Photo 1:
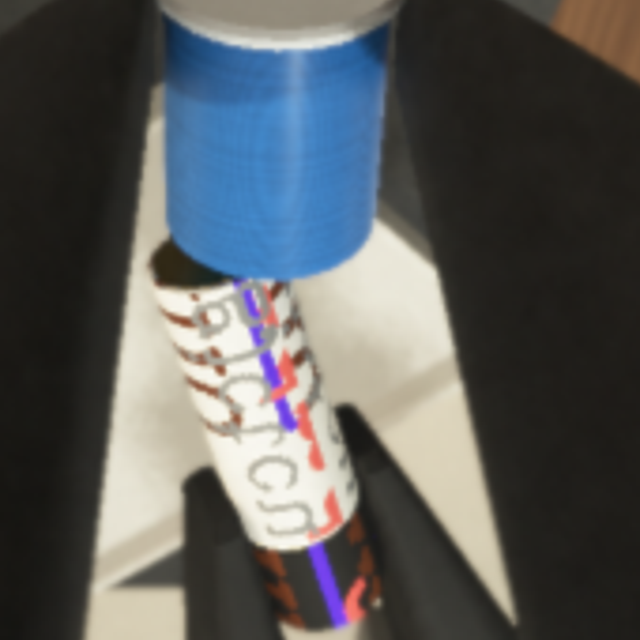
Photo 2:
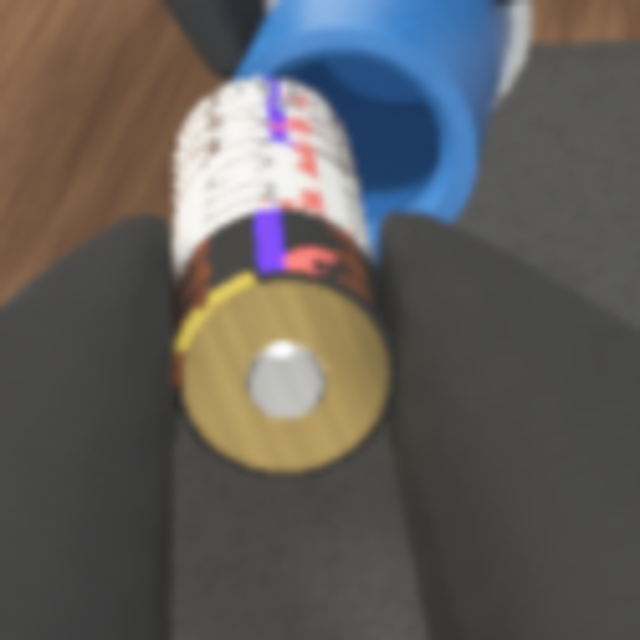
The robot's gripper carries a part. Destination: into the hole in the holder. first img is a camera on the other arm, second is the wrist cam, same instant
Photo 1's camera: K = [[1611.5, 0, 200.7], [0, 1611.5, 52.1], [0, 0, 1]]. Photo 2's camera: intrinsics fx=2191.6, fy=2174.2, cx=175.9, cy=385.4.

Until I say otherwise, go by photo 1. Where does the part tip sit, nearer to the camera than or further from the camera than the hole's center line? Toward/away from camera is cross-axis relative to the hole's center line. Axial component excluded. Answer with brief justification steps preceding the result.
Photo 1: leading end at (210, 249), hole at (269, 211)
Photo 2: leading end at (262, 161), hole at (346, 148)
Let g be the gap along the axis, d the offset away from photo 1's camera, and s the offset to the right in photo 1
s ≈ -6.1 mm
In photo 1 it looks 4.2 mm out along the axis: 0.78 g - 0.62 d - 0.01 s = 4.2
In photo 2 it looks 3.5 mm out along the axis: 0.46 g + 0.67 d - 0.58 s = 3.5
Solving: g = 3.4 mm, d = -2.4 mm
So: Nearer
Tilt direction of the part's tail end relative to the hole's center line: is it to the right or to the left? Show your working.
Leading end at (210, 249)
50 mm back along its center line: (326, 586)
If it were straight, that would be at (208, 567)
The difference has a component of 117.3 px to the right
At about 8.32 px/mm, that's 117.3 / 8.32 = 14.1 mm
Its tail end leans asin(14.1 / 50) = 16° that way, so its leading end points to the left
So: Right
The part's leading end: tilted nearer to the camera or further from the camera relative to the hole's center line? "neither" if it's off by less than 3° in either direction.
Further
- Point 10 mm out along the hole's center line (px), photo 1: (267, 284)
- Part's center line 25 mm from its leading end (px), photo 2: (272, 253)
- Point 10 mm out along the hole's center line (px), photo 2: (325, 202)
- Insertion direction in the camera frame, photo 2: [0.24, -0.52, 0.82]
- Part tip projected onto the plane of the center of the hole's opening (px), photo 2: (270, 143)
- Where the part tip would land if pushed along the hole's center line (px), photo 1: (211, 224)
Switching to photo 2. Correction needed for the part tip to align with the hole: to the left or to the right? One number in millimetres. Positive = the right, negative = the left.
6.1
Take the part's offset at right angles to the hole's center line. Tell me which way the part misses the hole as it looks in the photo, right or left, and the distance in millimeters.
Left, 6.1 millimeters
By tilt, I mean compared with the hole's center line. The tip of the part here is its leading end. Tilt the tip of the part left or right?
Right
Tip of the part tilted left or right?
Left
